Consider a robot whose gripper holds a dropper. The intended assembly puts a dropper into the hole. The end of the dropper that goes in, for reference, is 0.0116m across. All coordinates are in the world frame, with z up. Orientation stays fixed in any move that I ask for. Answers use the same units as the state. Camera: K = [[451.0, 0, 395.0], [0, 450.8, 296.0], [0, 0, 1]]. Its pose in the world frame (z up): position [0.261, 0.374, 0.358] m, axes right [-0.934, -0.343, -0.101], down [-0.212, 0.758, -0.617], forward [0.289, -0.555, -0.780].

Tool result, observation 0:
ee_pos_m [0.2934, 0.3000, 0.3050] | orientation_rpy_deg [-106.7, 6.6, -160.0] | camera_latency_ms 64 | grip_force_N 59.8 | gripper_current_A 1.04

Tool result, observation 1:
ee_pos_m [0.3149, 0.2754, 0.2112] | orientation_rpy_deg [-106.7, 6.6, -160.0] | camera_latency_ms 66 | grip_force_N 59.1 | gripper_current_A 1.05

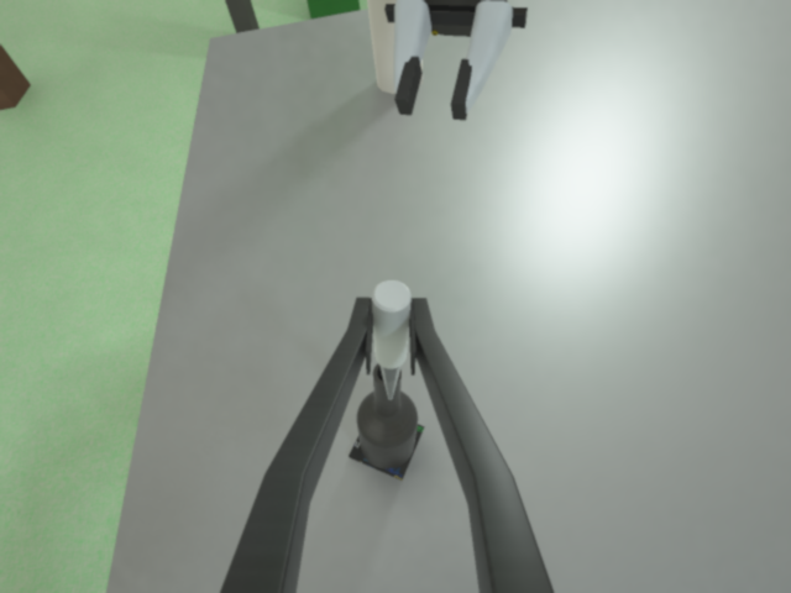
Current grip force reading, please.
59.1 N
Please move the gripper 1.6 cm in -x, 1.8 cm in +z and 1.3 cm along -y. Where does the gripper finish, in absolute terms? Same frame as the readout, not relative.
[0.2989, 0.2624, 0.2292]
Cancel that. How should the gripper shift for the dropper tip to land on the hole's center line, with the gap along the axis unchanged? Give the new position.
[0.3238, 0.2565, 0.2125]
